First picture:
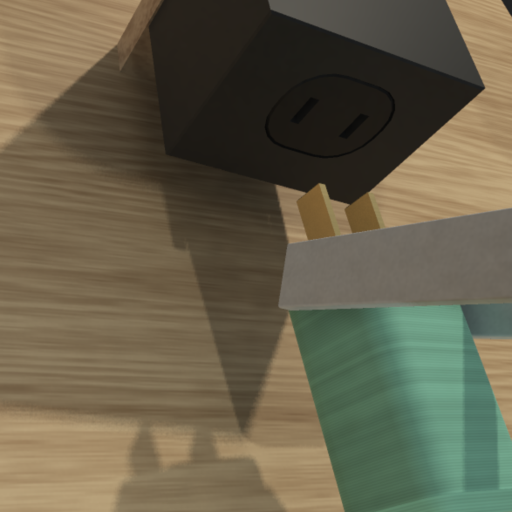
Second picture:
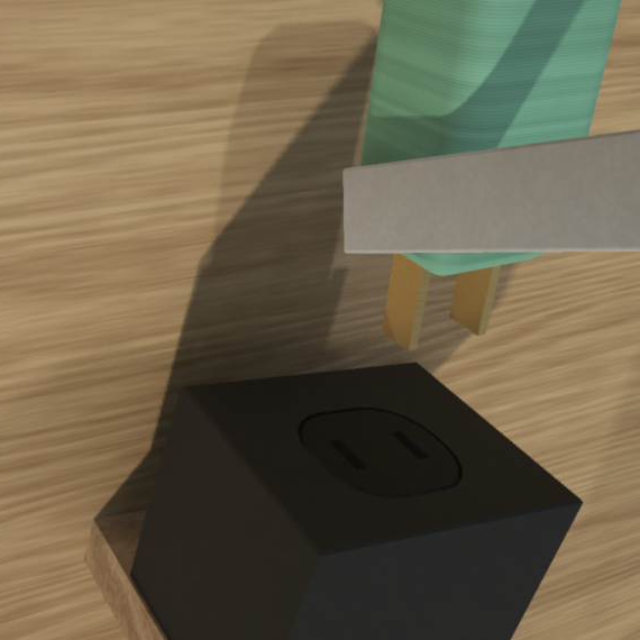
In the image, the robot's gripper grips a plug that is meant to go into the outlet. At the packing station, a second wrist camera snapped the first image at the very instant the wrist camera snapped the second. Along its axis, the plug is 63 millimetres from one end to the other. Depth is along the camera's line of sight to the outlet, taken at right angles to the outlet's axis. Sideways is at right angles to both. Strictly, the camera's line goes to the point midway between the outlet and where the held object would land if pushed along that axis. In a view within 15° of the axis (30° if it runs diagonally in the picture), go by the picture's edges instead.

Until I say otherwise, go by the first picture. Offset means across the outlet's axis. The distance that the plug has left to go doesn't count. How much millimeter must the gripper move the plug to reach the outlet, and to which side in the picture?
3.0 mm to the right

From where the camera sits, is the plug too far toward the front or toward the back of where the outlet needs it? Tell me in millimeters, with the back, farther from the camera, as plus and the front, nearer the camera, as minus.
-1.6 mm

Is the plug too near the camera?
Yes

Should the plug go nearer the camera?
No

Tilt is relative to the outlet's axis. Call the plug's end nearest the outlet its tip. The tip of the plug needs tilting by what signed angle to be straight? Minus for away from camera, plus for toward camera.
-9°

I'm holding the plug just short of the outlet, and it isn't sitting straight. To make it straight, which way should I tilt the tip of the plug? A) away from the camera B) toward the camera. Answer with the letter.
A

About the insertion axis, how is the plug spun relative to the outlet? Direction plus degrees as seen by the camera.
CW 3°

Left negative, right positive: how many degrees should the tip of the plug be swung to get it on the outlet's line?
2°
